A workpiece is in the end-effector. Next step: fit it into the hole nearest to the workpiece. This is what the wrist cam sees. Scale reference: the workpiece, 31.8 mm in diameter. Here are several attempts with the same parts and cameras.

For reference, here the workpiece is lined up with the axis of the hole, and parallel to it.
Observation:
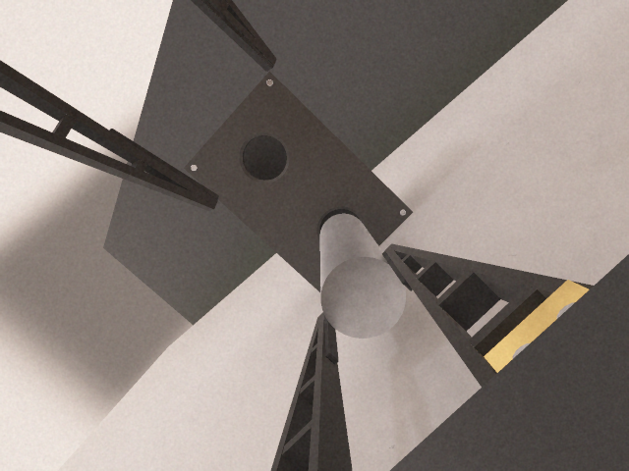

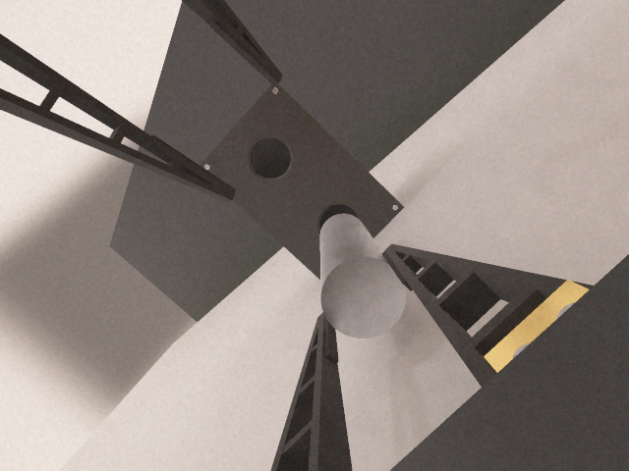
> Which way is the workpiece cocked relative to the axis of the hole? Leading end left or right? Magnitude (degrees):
0°
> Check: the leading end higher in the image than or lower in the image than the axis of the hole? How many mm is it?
0 mm
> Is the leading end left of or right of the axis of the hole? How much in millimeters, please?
0 mm
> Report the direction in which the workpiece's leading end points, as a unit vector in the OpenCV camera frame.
[0.00, -0.17, 0.99]
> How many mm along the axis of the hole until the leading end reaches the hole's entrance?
Can't tell exactly when looking along the axis: probably 36 to 71 mm. A side view would help.
